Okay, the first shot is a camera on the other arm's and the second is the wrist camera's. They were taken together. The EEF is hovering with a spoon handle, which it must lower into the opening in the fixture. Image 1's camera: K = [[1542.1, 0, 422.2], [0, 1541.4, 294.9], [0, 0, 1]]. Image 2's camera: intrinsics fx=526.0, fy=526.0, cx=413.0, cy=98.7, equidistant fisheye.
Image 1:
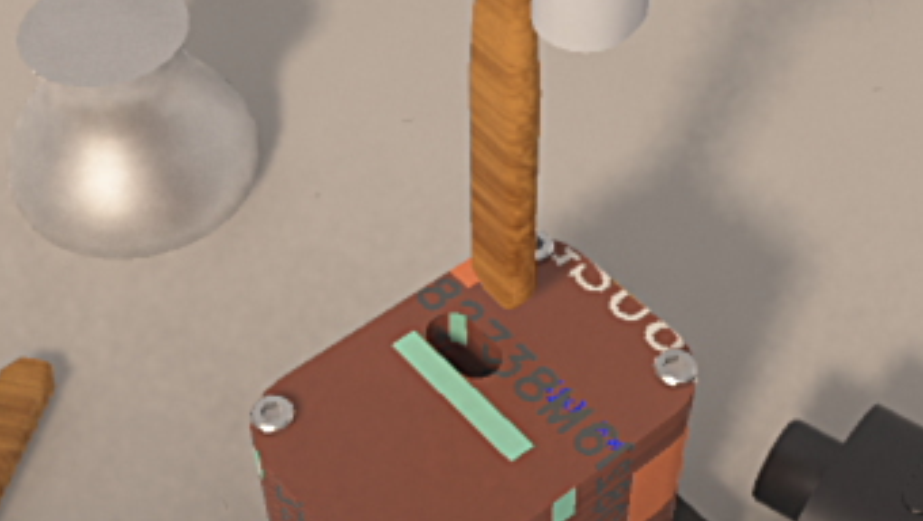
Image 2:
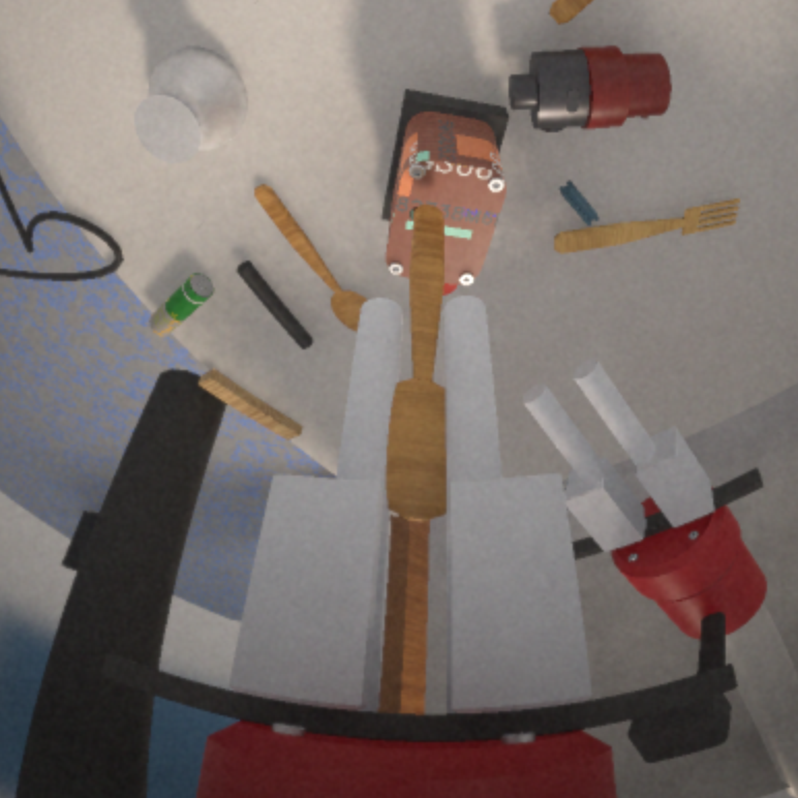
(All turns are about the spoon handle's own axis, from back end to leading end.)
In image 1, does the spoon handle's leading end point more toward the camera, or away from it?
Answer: Away
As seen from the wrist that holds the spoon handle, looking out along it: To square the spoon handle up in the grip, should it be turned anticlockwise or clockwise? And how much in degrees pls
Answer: Anticlockwise, 16 deg
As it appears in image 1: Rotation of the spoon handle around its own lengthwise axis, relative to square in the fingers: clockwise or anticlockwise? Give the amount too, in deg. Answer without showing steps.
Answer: Clockwise, 16 deg
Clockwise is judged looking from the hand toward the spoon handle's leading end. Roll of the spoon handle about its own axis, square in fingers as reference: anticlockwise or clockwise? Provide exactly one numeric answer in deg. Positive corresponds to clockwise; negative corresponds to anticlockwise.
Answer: 16
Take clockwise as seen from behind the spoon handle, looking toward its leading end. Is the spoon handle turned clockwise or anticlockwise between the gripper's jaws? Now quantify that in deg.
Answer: Clockwise, 16 deg
